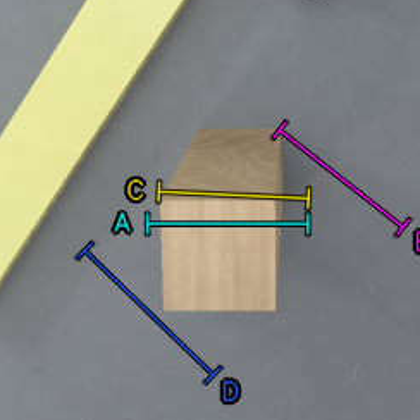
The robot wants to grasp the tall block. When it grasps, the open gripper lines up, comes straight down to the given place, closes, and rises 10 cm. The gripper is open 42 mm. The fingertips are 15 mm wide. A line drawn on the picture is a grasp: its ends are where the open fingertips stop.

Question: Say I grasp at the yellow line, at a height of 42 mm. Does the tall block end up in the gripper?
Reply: Yes
